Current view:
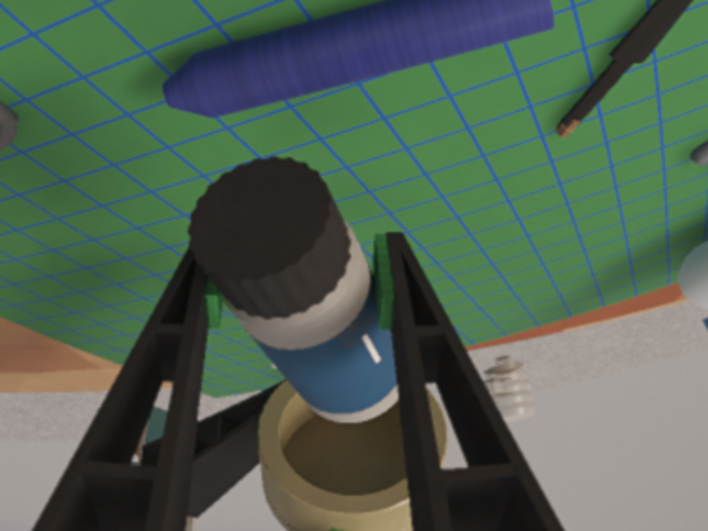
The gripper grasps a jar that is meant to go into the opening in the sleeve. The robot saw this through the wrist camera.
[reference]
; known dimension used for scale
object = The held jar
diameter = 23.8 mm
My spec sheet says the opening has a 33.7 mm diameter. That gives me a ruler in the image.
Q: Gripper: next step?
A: Tilt the jar's back end 16° to the right and 12° further from the camera, pivoting on its leading end. Then guide it straight in.
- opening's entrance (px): (353, 431)
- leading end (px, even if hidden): (355, 373)
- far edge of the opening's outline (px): (357, 372)
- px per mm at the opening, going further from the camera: 3.7
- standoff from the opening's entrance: 20.6 mm
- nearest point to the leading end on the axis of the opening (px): (357, 383)
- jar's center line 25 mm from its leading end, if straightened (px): (361, 298)
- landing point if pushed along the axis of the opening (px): (352, 422)
